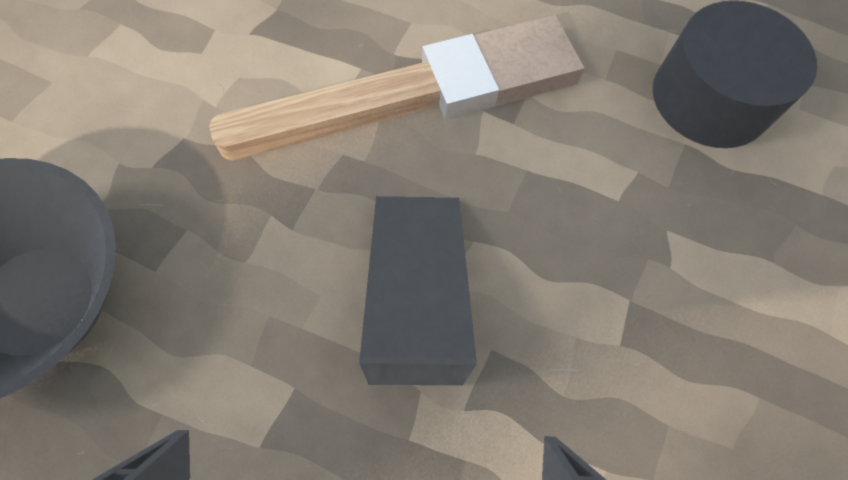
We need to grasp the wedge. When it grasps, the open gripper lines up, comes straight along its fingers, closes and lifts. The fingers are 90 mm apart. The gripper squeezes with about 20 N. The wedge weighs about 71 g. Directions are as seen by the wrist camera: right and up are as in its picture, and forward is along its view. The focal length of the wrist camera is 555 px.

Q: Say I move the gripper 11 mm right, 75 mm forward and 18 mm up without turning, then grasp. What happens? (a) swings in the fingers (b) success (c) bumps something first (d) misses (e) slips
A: b

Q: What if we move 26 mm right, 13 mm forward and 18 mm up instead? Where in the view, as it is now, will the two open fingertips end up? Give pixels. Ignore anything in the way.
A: (303, 372) and (625, 378)

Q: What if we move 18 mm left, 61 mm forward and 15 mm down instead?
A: (209, 430) and (457, 435)

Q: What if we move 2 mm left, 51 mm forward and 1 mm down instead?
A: (245, 401) and (504, 406)
